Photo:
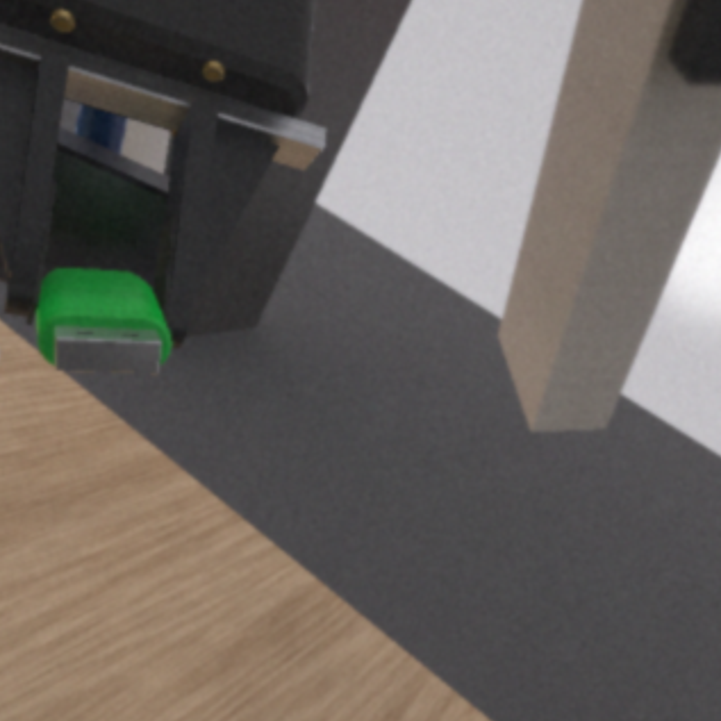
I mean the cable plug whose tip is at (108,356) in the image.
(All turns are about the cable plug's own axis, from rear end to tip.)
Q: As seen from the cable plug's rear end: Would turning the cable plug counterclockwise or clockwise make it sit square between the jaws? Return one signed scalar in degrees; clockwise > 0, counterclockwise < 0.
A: -10
